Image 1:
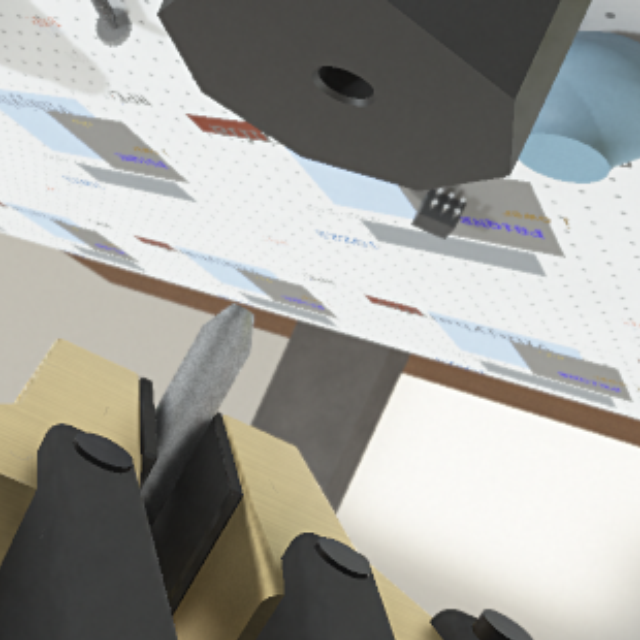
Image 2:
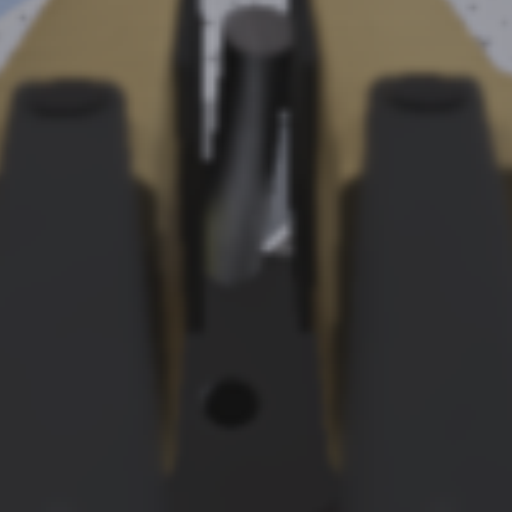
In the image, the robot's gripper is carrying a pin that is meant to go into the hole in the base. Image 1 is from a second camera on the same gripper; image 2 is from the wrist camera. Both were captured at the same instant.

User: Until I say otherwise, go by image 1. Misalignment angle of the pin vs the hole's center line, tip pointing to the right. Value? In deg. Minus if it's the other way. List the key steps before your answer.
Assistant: Tip at [243, 310]
20 mm back along its center line: [150, 472]
If it were straight, that would be at [166, 480]
The difference has a component of 17.6 px to the left
At about 9.26 px/mm, that's 17.6 / 9.26 = 1.9 mm
Its rear end leans asin(1.9 / 20) = 5° that way, so its tip points to the right
So: 5
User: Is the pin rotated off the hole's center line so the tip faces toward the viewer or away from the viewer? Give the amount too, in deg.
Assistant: Away, 1°
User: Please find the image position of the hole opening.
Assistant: [343, 86]
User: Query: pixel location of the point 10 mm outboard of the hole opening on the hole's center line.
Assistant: [304, 174]
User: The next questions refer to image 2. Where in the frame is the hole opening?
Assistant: [230, 401]
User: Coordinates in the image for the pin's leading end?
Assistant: [228, 278]
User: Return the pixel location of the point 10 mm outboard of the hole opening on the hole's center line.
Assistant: [228, 355]
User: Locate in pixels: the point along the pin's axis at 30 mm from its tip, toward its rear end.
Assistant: [256, 47]
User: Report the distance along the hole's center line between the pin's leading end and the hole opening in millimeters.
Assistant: 26.1 mm
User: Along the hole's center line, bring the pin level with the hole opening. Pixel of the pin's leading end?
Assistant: [233, 412]
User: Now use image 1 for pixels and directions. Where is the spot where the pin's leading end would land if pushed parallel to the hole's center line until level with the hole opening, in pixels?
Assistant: [346, 80]
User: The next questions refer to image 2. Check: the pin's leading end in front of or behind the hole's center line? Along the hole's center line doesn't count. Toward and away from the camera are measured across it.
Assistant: In front
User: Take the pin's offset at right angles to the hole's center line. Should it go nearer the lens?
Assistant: No
